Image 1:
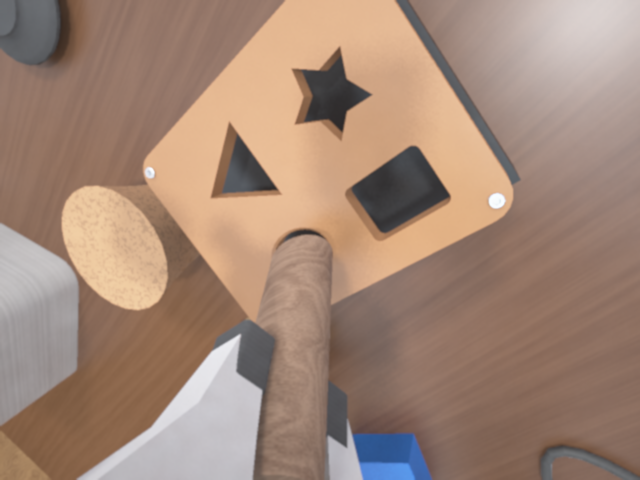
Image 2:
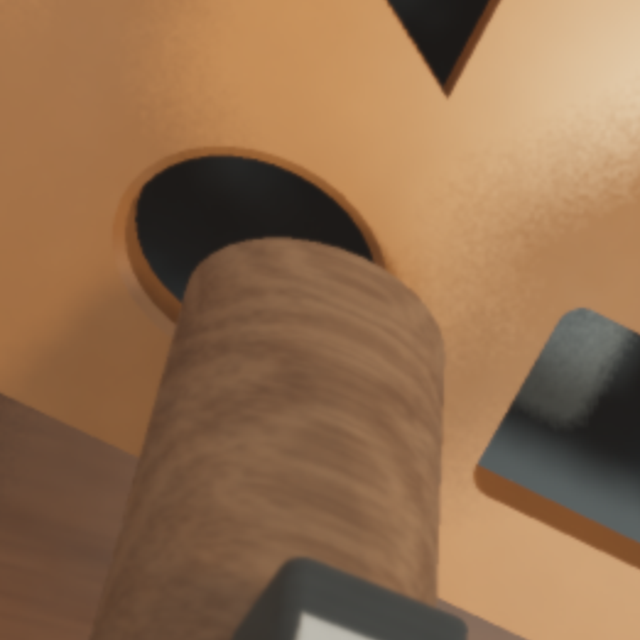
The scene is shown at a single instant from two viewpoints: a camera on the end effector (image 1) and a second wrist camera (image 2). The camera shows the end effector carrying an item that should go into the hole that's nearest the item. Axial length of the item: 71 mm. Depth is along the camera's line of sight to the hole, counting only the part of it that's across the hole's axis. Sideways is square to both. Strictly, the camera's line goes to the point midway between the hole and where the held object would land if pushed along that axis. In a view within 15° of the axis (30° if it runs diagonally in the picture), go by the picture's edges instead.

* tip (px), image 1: (301, 259)
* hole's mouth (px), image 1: (300, 255)
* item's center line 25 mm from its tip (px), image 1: (293, 314)
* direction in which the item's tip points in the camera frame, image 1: [0.05, -0.57, 0.82]
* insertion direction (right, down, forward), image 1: [0.35, -0.36, 0.86]
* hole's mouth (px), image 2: (250, 263)
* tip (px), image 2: (315, 329)
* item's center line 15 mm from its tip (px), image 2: (298, 448)
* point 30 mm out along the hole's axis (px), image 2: (222, 366)
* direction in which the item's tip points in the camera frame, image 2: [0.05, -0.57, 0.82]
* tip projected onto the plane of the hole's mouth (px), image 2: (319, 294)
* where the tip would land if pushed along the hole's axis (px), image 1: (313, 246)

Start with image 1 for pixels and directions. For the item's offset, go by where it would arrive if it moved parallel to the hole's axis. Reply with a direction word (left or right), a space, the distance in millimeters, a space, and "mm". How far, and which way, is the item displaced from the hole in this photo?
right 1.2 mm

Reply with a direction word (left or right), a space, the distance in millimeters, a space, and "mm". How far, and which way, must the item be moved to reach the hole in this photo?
left 1.2 mm

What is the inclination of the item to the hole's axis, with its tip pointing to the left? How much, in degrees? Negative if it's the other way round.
21

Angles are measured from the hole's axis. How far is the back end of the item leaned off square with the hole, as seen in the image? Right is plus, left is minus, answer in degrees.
21°

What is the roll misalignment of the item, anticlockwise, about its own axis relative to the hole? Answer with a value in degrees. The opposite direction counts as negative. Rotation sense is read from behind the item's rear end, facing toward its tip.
0

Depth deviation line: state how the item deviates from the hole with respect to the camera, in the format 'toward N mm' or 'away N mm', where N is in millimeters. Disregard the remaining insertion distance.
toward 6.8 mm

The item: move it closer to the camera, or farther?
Farther

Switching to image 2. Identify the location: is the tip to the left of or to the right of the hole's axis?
right

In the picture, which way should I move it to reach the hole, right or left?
left

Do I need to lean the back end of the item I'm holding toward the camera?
Yes.
